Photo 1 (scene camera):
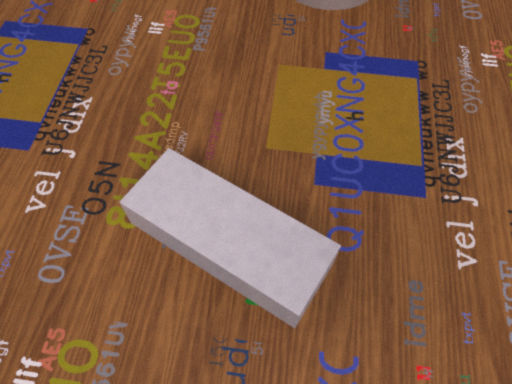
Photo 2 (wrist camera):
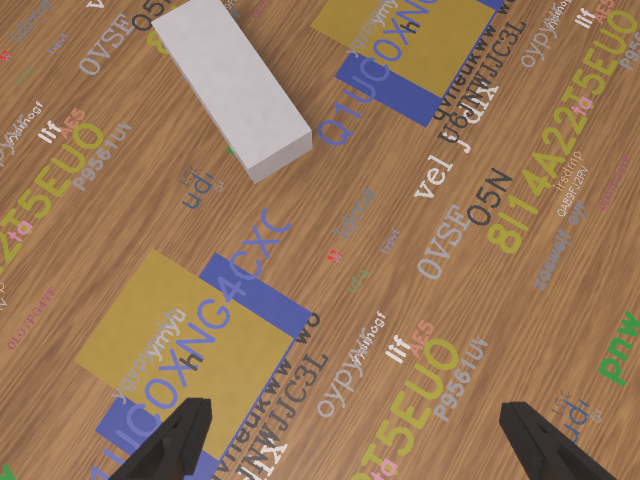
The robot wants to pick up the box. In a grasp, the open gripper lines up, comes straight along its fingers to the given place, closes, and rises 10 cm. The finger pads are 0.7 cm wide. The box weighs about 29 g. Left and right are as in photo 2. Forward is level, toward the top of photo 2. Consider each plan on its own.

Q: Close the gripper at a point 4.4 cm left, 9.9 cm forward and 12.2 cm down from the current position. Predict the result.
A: The fingers miss it, and close on air.

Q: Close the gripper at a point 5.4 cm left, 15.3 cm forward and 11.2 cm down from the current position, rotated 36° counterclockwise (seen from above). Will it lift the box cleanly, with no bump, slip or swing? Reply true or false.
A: true

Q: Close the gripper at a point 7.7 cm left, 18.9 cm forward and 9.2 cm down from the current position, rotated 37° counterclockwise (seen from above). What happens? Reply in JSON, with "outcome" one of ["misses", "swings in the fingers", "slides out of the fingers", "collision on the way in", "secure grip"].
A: {"outcome": "misses"}

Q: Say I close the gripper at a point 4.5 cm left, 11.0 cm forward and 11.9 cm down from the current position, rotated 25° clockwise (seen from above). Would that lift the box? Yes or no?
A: No

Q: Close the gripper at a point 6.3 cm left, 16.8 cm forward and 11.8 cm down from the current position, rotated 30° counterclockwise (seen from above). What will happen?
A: It's held firmly, and lifts cleanly.

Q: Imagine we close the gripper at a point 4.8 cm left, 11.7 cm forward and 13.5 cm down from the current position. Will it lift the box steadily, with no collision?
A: No

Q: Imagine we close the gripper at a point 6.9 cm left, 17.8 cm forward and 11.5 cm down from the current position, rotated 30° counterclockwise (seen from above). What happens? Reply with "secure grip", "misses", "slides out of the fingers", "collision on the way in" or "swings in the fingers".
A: secure grip

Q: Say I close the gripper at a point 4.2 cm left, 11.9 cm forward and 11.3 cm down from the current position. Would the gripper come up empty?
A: Yes

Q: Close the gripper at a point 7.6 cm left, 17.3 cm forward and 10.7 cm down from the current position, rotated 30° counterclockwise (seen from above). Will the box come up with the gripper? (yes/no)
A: yes

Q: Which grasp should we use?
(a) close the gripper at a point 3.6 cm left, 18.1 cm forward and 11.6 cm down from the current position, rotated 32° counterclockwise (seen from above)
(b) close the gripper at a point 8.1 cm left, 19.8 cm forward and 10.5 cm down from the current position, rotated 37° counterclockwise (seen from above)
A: (b)

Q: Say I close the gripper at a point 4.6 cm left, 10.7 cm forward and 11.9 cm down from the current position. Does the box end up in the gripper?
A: No.

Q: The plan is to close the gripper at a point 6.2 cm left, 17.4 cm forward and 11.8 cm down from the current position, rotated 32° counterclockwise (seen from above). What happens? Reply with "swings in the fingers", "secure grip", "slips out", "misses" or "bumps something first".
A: secure grip

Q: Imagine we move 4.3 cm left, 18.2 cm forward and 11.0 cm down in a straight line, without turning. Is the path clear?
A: No

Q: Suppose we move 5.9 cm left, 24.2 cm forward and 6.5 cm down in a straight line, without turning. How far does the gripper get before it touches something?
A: All the way
